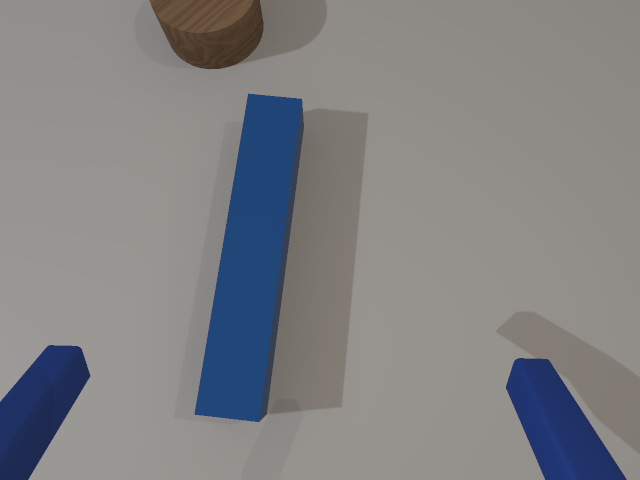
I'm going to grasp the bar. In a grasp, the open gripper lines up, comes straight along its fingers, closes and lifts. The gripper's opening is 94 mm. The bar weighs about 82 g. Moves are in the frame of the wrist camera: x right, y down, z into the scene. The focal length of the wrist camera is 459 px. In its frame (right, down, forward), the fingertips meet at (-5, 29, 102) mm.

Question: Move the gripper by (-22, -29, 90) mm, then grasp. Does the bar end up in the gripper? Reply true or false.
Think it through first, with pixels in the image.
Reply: Open fingertips: (143, 236) and (368, 242)
Their height above the table: 28 mm
Way in: clear.
The fingers overlap it by 3 mm from their tips.
Width at the pads: 24 mm
Once gripped, the pads press on it about 5° from head-on.
Weight: about 82 g
Center of mass: (257, 249)
The pads can hold that.
Answer: true

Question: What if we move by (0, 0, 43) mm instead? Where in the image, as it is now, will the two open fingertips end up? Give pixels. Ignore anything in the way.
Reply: (156, 326) and (454, 334)

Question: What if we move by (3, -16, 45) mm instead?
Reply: (166, 274) and (460, 282)
